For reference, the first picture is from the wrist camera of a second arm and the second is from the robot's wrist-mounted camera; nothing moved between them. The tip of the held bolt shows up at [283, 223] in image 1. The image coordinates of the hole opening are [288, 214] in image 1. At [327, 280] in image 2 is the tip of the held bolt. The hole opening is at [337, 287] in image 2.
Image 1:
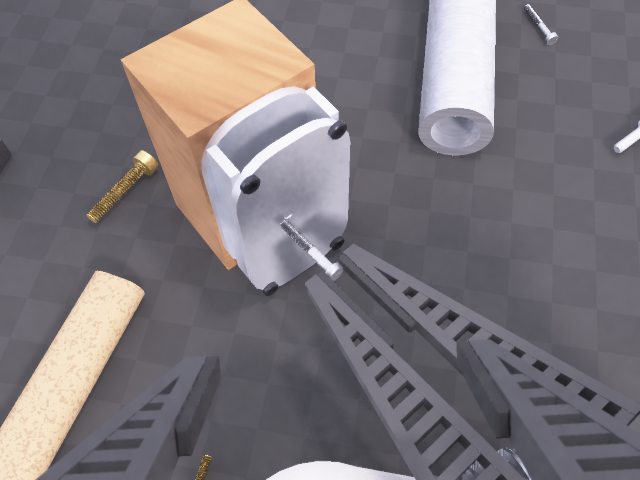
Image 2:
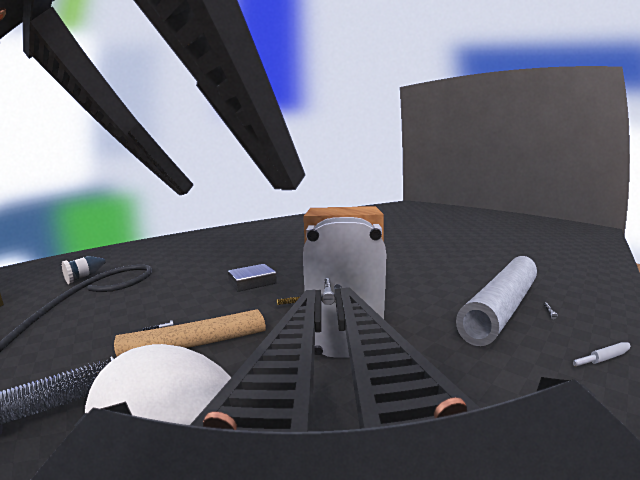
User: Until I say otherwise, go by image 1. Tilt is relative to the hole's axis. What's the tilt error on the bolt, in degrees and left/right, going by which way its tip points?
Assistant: 4° left

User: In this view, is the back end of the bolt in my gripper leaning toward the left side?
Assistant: No

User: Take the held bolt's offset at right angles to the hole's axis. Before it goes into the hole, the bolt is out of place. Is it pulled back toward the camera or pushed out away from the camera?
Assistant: Pulled back

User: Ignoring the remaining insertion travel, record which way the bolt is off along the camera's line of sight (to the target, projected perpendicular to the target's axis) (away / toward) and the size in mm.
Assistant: Toward, 7 mm

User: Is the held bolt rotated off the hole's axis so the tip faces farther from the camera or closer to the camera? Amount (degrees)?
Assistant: Farther, 1 degree
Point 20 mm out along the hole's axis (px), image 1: [328, 259]
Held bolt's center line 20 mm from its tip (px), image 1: [328, 267]
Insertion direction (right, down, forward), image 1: [-0.61, -0.68, 0.40]
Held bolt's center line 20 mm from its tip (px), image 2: [328, 296]
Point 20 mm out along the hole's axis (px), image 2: [337, 304]
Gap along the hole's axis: 5 mm
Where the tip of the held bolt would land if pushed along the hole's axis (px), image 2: [327, 277]
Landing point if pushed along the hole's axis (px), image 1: [274, 213]

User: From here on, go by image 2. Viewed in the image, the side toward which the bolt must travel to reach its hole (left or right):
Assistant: Right

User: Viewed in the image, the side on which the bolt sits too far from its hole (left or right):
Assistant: Left
